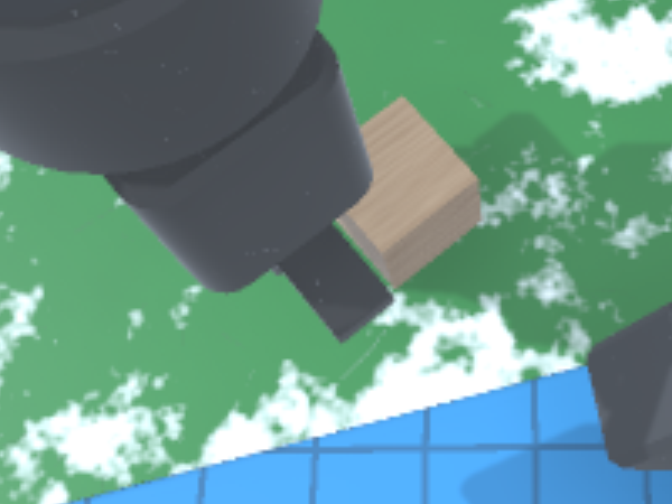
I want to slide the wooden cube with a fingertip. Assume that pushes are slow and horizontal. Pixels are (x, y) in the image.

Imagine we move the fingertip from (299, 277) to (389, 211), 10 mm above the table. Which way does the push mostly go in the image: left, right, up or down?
right

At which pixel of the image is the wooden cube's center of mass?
(398, 194)

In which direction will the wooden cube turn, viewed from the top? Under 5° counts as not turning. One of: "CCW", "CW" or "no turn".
no turn
